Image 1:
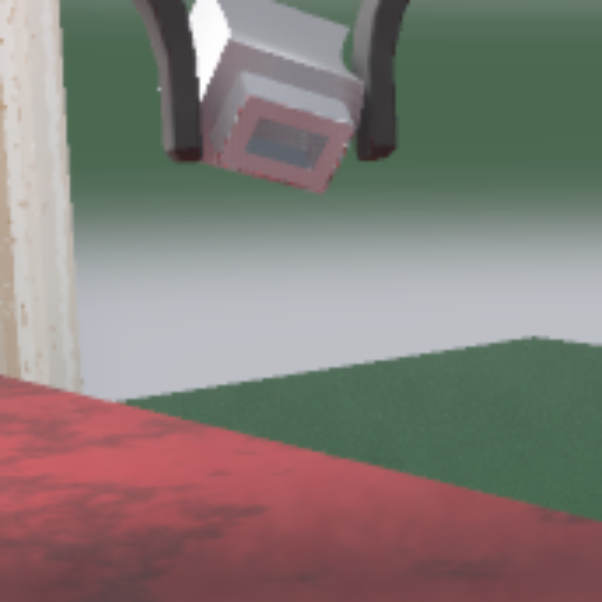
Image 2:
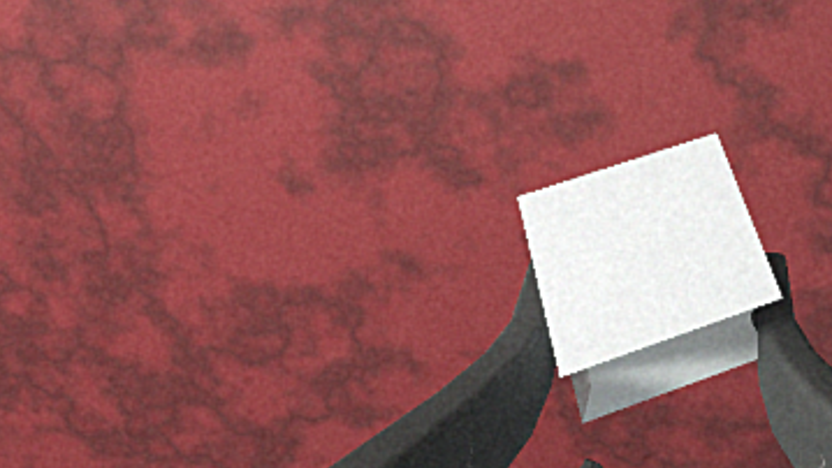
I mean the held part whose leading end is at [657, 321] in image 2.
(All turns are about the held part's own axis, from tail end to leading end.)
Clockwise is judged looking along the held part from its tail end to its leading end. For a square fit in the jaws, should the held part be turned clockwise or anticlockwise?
clockwise
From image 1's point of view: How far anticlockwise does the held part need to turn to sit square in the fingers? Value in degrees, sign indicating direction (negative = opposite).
18.5
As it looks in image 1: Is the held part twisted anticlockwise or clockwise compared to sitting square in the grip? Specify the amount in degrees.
clockwise, 18.5 deg
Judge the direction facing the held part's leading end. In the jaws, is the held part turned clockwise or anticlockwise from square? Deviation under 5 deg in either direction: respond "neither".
clockwise
